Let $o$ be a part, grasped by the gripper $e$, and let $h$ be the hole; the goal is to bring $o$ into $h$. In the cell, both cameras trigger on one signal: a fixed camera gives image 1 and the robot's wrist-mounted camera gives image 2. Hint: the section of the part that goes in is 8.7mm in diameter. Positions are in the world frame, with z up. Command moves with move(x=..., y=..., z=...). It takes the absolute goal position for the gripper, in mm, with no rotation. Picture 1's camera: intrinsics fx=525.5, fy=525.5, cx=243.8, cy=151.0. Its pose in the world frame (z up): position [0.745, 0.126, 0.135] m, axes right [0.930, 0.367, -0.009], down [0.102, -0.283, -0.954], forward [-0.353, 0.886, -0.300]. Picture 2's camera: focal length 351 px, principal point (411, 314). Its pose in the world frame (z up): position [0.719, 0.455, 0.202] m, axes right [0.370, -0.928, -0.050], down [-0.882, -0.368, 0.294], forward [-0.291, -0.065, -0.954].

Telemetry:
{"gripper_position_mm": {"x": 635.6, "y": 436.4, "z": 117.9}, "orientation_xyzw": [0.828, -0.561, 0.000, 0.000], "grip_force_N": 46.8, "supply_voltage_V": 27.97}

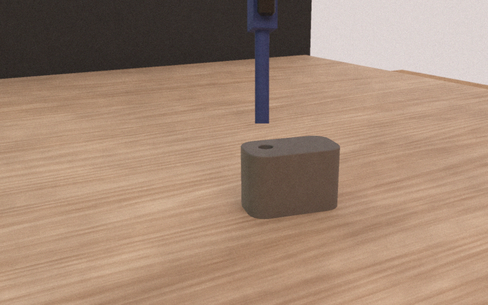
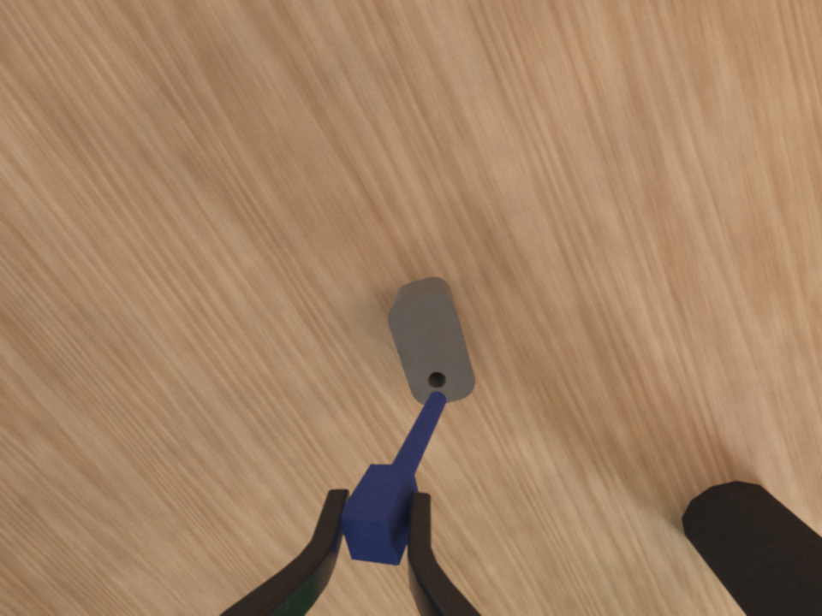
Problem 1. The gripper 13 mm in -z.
move(x=635.6, y=436.4, z=104.9)
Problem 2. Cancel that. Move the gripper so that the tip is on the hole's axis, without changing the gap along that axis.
move(x=637.6, y=437.4, z=117.9)
